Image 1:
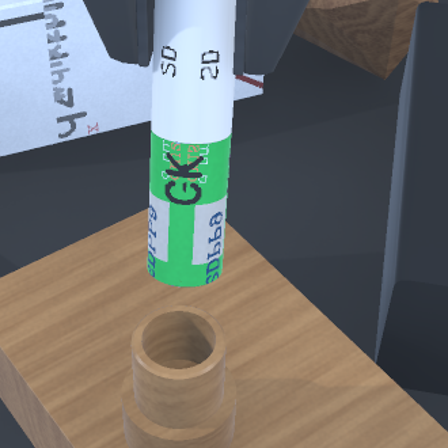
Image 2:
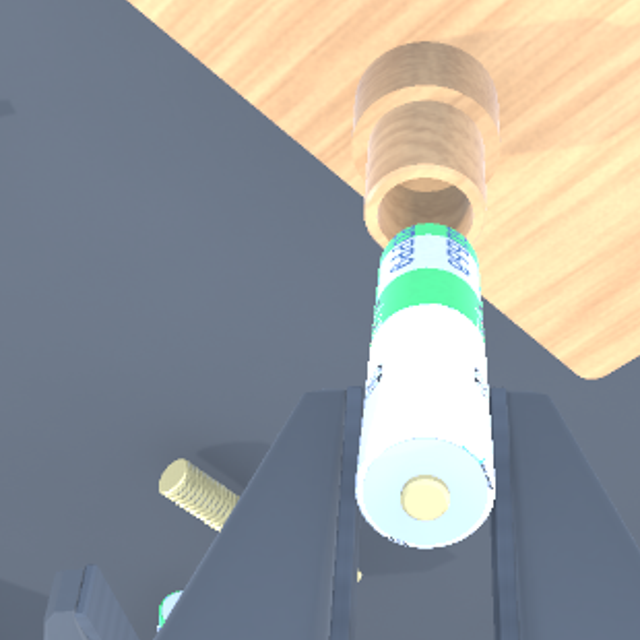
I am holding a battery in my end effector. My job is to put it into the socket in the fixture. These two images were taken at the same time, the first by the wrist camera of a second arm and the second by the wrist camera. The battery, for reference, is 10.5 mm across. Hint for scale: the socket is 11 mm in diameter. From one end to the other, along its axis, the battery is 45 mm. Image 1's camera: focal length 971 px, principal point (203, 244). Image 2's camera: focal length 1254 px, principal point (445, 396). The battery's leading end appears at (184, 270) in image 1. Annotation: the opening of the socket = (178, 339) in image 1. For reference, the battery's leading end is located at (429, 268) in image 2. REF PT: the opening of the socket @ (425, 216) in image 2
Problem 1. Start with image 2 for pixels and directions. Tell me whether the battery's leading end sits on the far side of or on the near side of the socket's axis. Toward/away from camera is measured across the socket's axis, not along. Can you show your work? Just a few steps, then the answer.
Image 2: tip at (429, 268), socket at (425, 216)
Image 1: tip at (184, 270), socket at (178, 339)
Let g be the gap along the axis, d the offset away from image 2's camera, and s the offset to the right in image 2
s ≈ 0.5 mm
In image 2 it looks 5.4 mm out along the axis: 0.62 g + 0.79 d = 5.4
In image 1 it looks 9.6 mm out along the axis: 0.63 g - 0.77 d - 0.12 s = 9.6
Solving: g = 12.1 mm, d = -2.7 mm
=> near side
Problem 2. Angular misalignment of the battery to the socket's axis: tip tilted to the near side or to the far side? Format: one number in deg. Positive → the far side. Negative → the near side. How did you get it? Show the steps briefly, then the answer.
If it were straight, the battery would be seen about 41° from end-on
It's seen about 22° from end-on
Its rear end leans 41 - 22 = 19° to the near side, so its tip points to the far side
=> 19
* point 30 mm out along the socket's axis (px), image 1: (177, 187)
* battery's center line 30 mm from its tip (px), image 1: (194, 62)
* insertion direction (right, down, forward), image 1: [-0.01, 0.70, 0.71]
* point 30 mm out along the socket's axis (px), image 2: (423, 409)
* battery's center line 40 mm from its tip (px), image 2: (425, 465)
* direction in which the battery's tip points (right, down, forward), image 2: [0.00, -0.47, 0.88]
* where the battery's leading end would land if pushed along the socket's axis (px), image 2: (429, 198)
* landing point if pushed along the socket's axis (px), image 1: (184, 326)
